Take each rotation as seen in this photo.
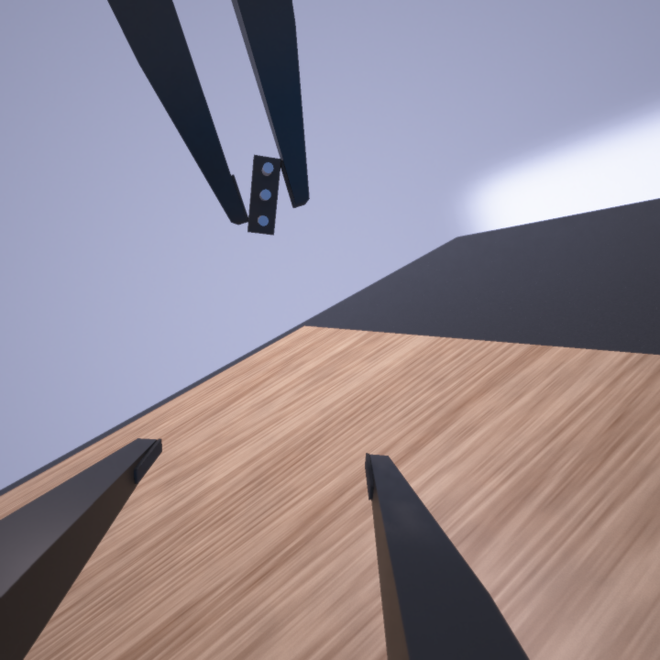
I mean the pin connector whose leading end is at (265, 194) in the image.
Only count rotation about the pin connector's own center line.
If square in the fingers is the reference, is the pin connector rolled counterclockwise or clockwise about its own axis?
clockwise
